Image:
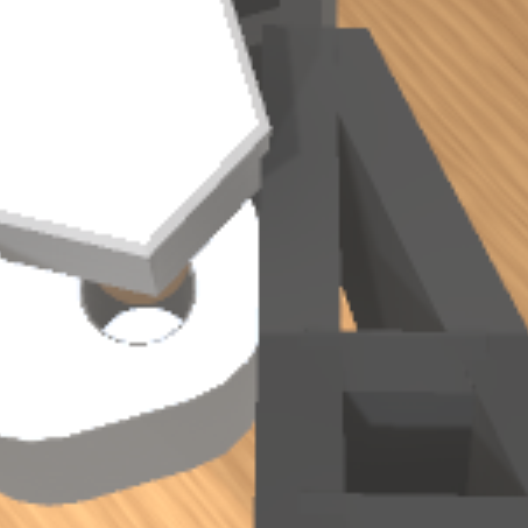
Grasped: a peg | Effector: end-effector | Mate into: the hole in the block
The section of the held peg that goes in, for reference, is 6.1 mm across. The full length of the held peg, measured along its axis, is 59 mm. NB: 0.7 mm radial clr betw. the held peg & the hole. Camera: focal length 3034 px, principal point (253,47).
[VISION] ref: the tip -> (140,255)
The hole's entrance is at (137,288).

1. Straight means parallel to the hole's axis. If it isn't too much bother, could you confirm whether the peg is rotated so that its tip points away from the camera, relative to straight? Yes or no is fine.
Yes
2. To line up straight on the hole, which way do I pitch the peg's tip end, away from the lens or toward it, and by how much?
Toward the lens, 10°
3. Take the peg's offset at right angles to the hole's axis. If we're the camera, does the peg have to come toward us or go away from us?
away from us
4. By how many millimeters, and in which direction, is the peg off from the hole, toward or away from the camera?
5 mm toward the camera
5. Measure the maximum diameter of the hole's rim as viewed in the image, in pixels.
111 px
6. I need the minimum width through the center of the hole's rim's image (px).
106 px
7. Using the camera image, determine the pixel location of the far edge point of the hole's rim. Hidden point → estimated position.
(132,235)
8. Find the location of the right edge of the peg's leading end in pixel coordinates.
(181,250)
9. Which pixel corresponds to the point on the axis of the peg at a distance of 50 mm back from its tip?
(106,121)
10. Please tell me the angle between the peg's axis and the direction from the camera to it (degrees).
7°
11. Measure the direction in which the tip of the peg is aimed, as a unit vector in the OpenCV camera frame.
[-0.01, 0.19, 0.98]
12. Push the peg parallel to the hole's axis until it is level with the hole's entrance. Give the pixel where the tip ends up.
(150,353)
